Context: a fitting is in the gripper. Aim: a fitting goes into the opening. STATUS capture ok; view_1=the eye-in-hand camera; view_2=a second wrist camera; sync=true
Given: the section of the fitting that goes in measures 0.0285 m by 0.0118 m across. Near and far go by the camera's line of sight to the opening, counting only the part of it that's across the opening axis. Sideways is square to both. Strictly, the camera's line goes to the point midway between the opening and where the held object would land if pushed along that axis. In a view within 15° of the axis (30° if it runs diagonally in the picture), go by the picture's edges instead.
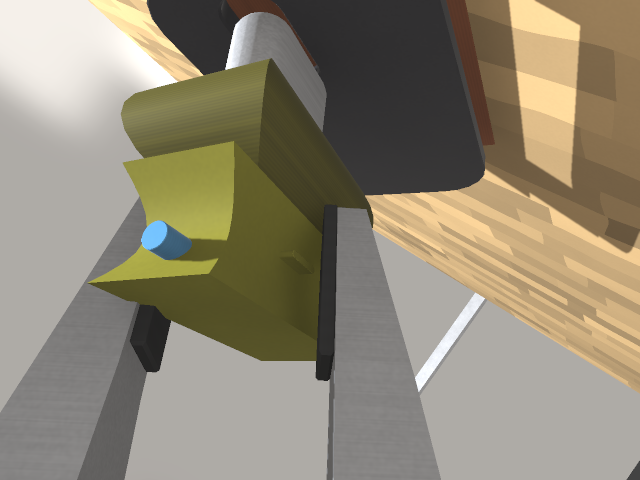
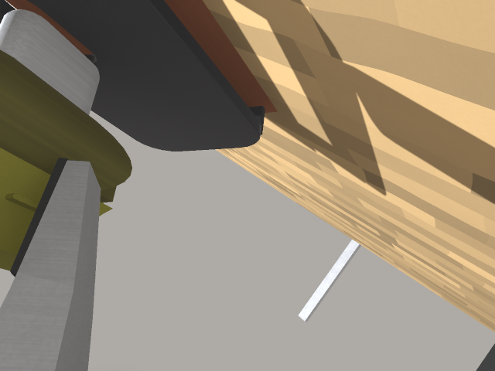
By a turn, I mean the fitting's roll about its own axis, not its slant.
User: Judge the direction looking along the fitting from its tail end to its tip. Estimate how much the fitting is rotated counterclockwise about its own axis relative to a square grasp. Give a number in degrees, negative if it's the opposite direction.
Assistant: 26
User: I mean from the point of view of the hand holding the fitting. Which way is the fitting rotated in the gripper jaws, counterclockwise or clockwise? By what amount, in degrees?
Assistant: Counterclockwise, 26°
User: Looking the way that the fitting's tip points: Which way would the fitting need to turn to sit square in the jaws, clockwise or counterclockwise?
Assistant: Clockwise
